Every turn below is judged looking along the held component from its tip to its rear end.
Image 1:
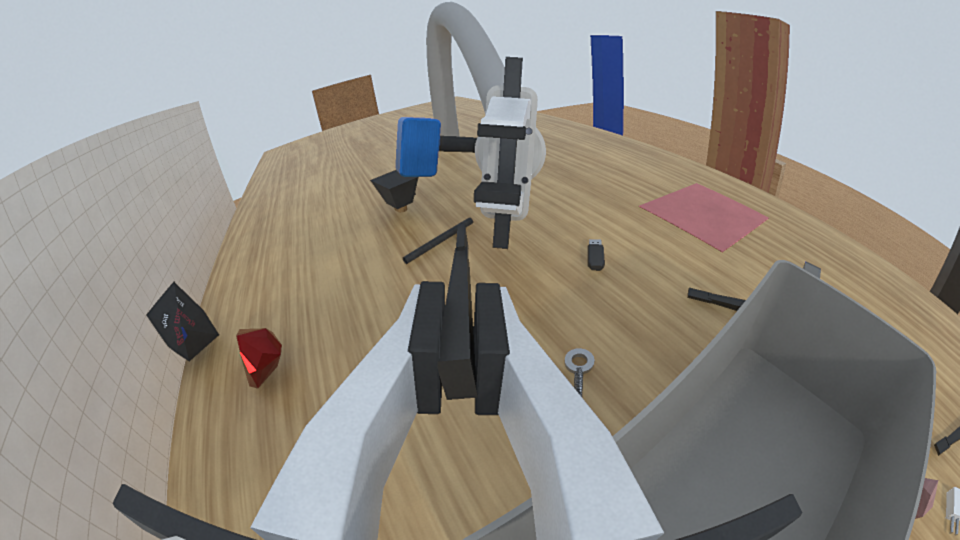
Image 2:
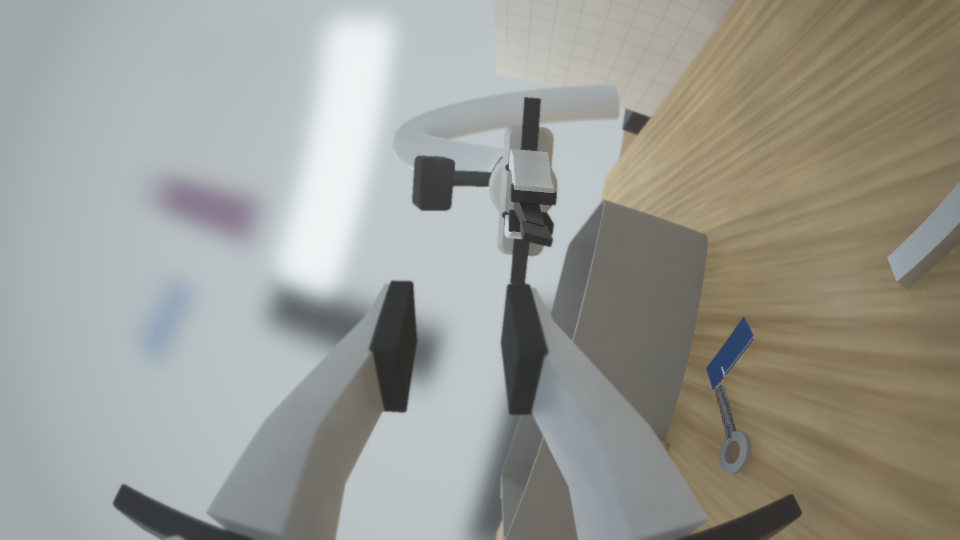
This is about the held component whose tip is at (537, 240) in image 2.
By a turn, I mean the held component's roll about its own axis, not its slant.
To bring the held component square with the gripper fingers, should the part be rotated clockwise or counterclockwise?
counterclockwise

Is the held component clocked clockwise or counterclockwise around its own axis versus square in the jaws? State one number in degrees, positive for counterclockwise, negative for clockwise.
-9.8
